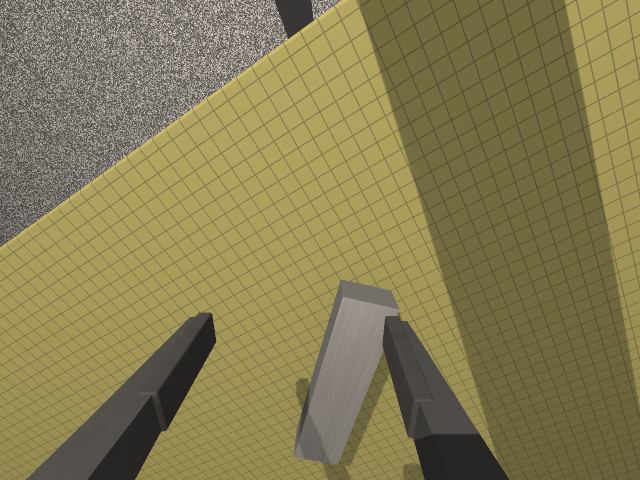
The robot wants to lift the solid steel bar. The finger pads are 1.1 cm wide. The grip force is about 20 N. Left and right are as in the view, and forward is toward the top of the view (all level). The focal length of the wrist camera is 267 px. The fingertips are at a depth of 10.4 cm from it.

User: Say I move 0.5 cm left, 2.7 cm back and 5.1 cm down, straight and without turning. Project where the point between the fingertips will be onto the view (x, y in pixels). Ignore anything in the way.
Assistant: [300, 310]

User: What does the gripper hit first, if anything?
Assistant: The solid steel bar
